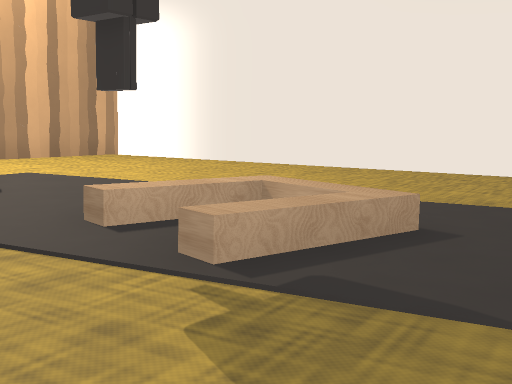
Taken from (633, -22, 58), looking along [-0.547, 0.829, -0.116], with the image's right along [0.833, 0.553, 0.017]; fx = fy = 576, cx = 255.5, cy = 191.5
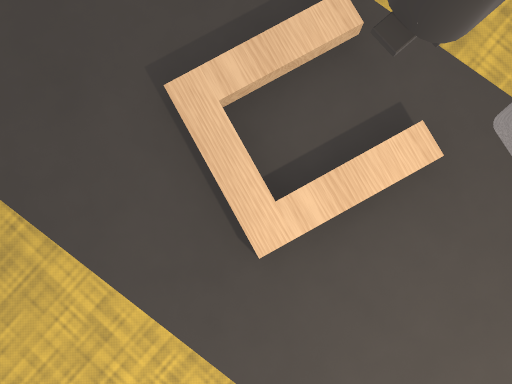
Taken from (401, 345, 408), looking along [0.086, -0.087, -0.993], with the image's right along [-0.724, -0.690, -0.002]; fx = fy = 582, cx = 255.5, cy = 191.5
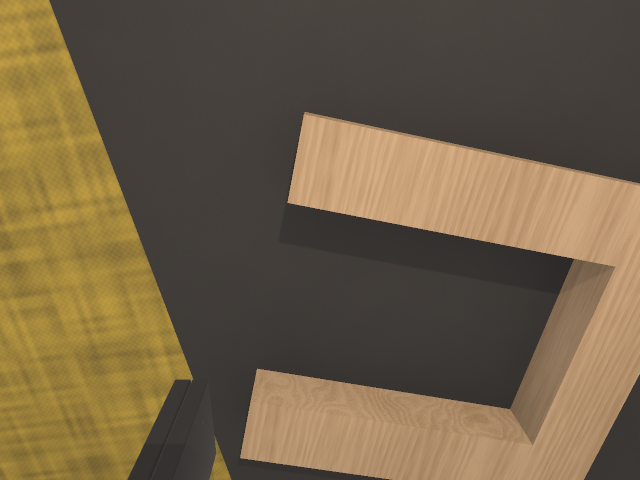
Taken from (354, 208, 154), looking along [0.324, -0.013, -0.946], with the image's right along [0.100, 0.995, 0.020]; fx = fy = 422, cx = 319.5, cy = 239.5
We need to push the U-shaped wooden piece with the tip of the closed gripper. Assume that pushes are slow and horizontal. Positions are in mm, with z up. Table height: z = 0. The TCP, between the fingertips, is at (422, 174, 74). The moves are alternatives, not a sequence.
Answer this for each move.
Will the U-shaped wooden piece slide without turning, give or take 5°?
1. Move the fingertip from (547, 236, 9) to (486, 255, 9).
Yes
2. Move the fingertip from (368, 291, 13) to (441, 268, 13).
Yes
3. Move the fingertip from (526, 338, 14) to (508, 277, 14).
No
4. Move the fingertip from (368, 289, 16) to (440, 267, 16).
Yes
